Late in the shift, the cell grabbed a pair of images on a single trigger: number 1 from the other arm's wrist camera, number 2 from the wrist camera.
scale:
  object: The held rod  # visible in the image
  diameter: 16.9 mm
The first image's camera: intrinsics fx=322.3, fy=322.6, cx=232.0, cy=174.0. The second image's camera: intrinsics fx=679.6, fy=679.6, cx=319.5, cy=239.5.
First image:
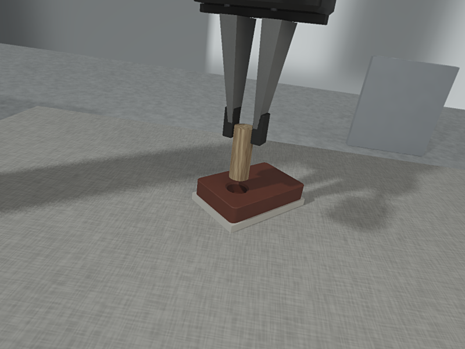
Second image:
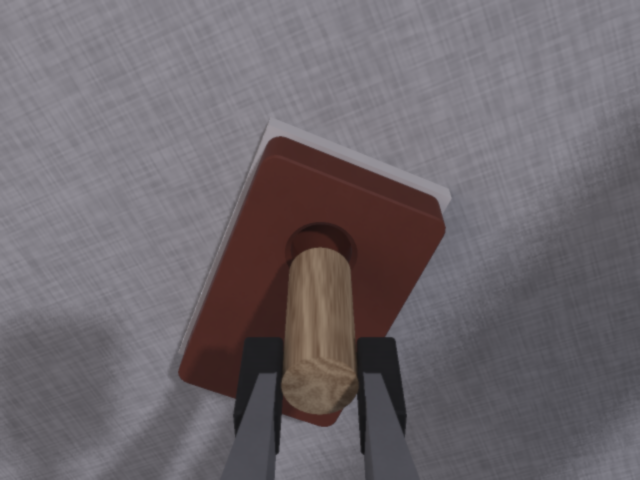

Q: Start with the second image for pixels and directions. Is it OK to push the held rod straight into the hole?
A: Yes. It's lined up and straight, so guide it straight in.
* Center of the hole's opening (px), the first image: (237, 187)
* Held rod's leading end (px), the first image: (238, 176)
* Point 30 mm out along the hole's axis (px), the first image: (241, 156)
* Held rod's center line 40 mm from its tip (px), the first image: (244, 132)
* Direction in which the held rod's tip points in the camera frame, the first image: [-0.10, 0.90, 0.42]
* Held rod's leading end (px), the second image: (320, 273)
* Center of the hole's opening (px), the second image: (321, 254)
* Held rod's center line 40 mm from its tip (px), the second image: (320, 371)
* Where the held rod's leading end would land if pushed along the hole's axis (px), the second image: (321, 254)
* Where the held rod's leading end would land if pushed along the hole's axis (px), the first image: (237, 187)
